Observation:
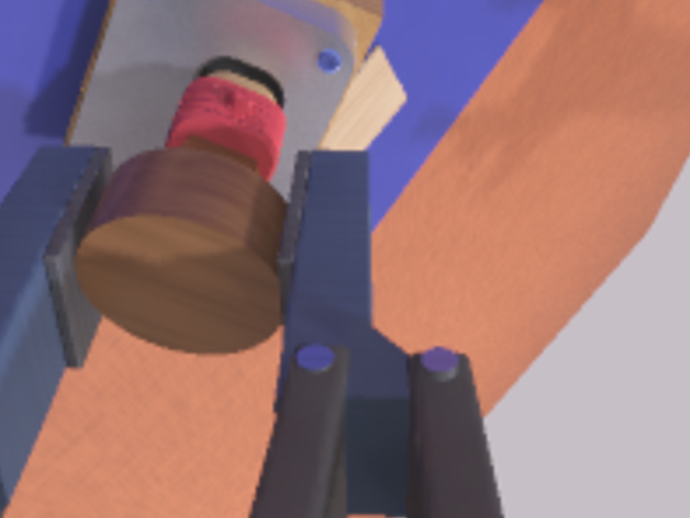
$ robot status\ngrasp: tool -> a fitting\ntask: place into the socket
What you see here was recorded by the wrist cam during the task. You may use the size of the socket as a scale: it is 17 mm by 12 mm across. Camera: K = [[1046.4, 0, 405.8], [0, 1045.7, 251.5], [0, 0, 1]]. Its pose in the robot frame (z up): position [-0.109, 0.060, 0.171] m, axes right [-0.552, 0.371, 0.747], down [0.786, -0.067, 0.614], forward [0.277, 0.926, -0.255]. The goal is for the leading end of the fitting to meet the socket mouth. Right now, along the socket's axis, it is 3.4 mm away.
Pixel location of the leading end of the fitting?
(237, 100)

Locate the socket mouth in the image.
(238, 92)

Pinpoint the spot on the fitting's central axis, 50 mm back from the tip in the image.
(195, 243)

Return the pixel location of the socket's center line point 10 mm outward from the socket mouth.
(231, 115)

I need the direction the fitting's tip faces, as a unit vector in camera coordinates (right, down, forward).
[0.00, -0.58, 0.82]

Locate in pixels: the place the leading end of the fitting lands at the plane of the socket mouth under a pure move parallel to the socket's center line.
(239, 92)

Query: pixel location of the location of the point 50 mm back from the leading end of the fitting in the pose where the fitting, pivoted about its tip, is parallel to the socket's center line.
(195, 243)

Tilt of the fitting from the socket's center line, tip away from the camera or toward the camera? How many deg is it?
0 degrees

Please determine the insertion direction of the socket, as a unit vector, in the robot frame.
[-0.23, 0.80, -0.56]

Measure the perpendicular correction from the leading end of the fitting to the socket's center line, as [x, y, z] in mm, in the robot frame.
[0.0, -0.1, -0.1]

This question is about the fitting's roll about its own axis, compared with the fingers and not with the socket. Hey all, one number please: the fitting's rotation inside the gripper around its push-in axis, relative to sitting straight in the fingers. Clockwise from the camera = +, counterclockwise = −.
24°

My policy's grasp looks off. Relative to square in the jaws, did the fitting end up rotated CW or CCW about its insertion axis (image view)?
CW

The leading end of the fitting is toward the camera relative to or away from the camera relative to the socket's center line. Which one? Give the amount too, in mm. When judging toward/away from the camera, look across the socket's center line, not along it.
0.0 mm

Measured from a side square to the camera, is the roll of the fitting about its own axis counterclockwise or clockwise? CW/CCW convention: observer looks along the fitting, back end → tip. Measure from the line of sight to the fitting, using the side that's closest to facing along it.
clockwise
